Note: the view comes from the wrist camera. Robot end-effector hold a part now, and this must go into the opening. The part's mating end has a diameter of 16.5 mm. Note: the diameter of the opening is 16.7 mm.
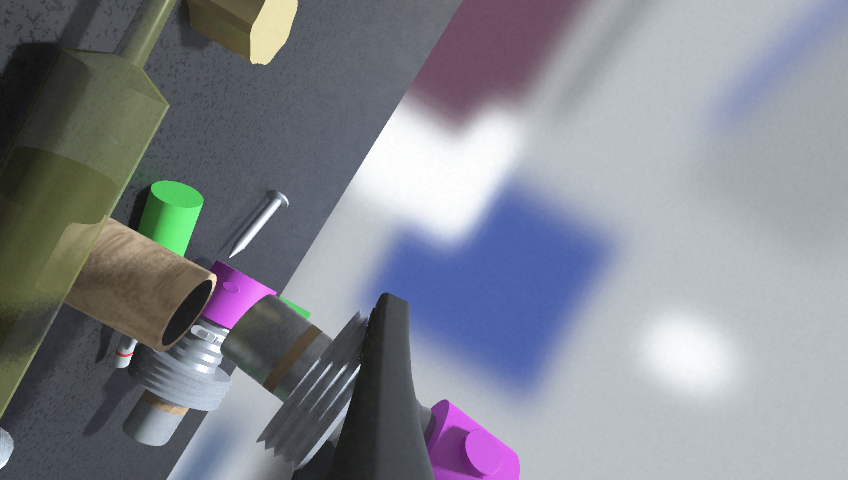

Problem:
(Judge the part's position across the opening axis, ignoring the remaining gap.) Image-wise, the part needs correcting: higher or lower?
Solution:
Lower
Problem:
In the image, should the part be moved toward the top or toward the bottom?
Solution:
Bottom
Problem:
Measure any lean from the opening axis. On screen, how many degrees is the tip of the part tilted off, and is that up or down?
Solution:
9°, up
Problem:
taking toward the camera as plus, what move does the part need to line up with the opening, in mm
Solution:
-3 mm
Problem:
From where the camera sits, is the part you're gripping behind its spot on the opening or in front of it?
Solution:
In front
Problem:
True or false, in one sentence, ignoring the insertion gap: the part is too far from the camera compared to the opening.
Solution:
False, it is not too far from the camera.
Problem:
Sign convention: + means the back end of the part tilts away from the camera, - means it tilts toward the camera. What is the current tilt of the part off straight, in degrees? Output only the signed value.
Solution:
-3
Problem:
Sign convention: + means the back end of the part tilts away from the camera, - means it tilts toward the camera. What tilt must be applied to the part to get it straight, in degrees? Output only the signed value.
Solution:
+3
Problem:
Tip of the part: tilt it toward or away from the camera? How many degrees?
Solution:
Toward, 3°
